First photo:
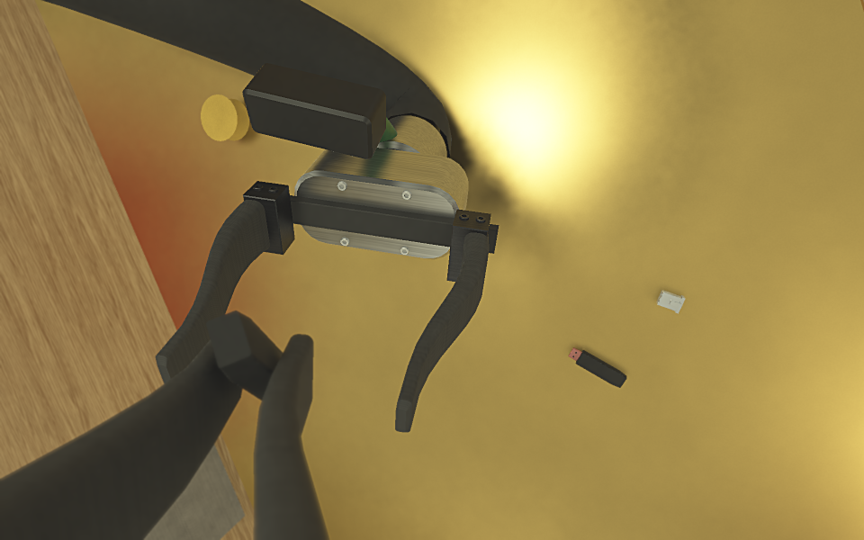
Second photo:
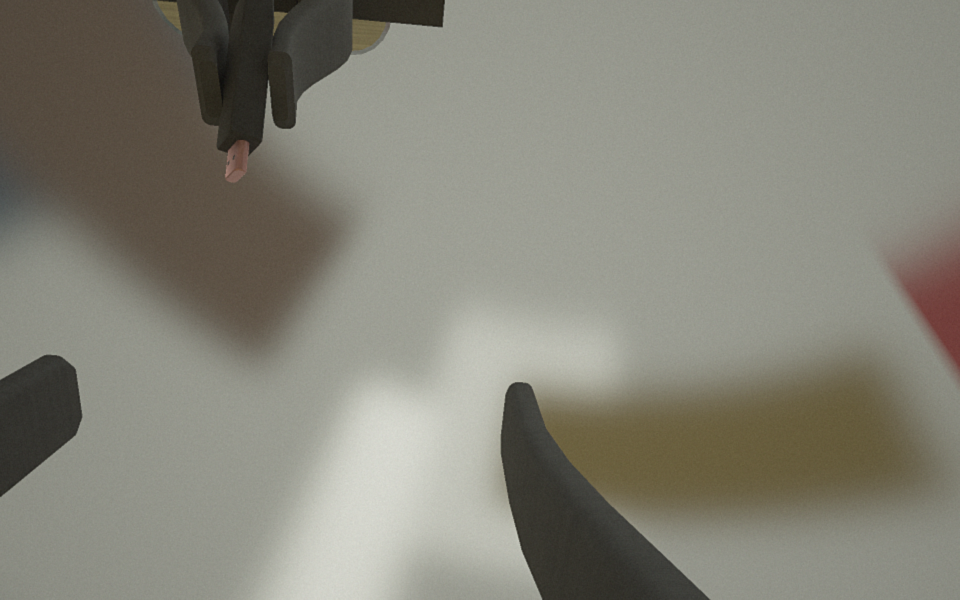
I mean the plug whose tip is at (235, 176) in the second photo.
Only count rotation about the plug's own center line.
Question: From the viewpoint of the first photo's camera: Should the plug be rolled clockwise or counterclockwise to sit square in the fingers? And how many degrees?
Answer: clockwise, 26°
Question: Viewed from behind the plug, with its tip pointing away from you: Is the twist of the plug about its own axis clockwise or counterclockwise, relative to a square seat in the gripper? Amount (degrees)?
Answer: counterclockwise, 26°
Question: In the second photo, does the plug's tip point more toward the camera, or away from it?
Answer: toward
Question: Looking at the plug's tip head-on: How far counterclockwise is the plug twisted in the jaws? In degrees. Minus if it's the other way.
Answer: -26
